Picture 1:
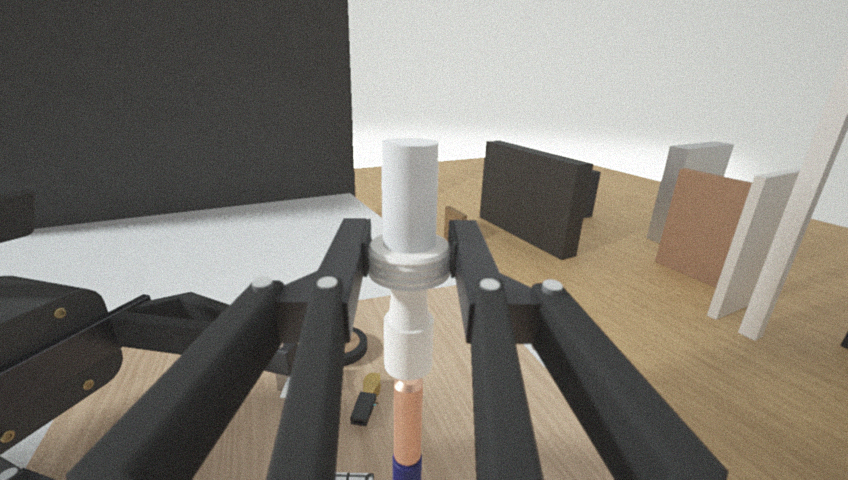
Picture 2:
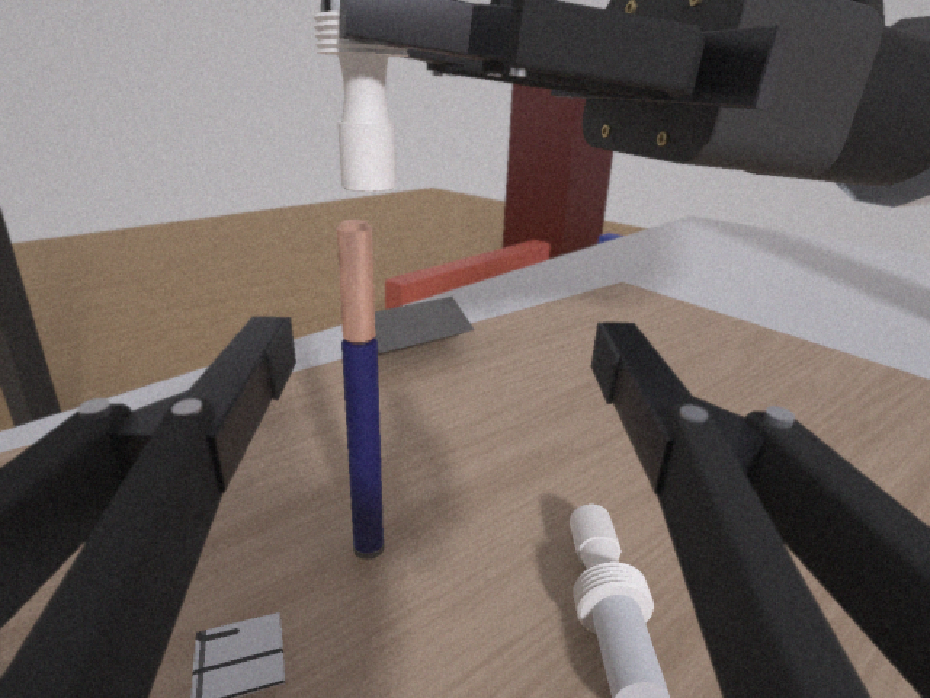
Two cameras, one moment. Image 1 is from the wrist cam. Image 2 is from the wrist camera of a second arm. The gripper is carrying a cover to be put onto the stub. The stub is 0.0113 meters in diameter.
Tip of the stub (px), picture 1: [408, 378]
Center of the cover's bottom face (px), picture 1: [408, 364]
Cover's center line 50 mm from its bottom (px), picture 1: [409, 236]
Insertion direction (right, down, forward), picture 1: [-0.03, 0.92, 0.38]
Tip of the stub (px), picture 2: [354, 221]
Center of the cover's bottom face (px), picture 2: [369, 187]
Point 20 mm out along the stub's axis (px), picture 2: [351, 157]
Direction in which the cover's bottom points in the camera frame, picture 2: [-0.02, 0.91, 0.42]
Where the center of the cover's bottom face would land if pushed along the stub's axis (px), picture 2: [370, 221]
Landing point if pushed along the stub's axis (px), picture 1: [408, 388]

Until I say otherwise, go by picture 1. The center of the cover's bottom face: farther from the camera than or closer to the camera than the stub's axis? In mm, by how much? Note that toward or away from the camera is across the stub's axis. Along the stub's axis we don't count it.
Closer, 5.4 mm

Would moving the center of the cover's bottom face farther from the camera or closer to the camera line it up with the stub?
Farther

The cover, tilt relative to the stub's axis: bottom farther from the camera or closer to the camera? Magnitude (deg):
Closer, 1°
